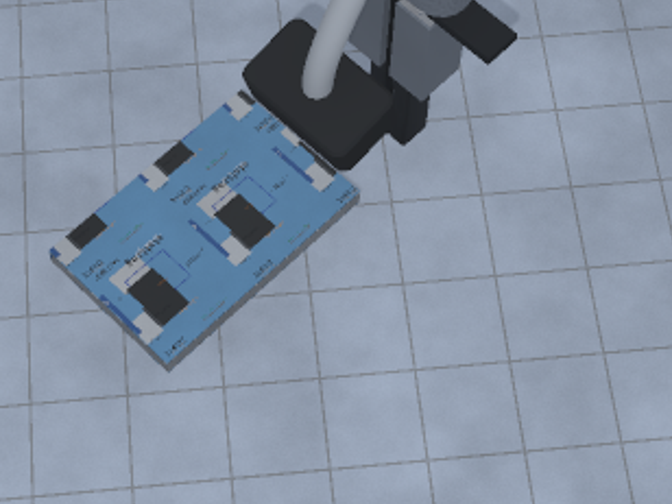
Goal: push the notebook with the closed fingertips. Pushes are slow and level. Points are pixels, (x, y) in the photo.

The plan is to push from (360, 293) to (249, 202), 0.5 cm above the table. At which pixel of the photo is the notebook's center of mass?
(206, 225)

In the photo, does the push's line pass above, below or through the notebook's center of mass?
Above it

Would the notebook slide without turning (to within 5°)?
No
